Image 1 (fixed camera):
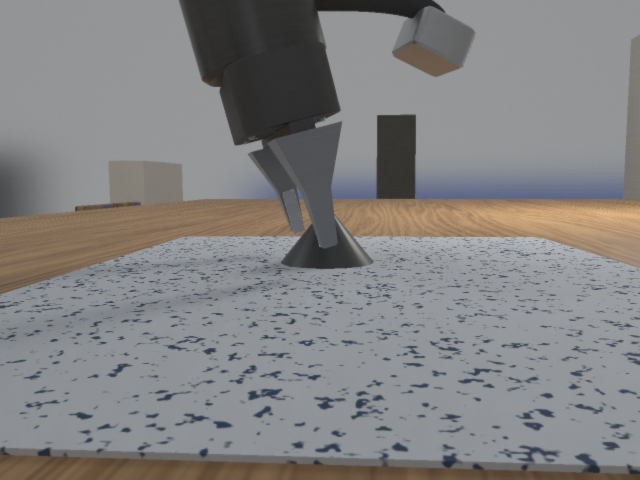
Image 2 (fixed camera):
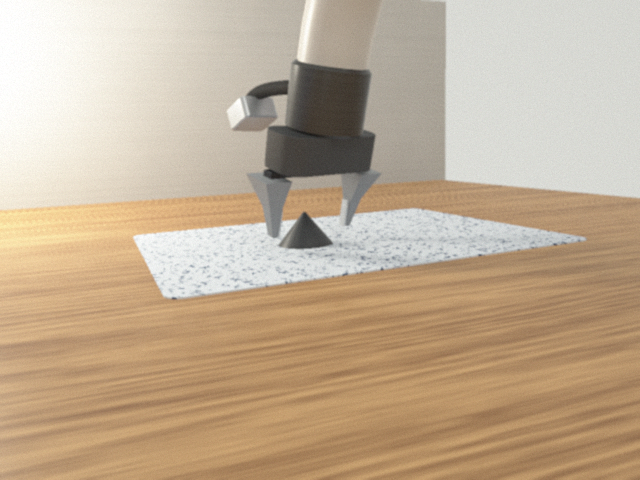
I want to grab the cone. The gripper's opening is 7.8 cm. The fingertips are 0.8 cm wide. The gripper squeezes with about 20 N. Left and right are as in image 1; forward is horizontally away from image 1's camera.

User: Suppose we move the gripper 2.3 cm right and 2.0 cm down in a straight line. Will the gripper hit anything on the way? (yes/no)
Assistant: yes
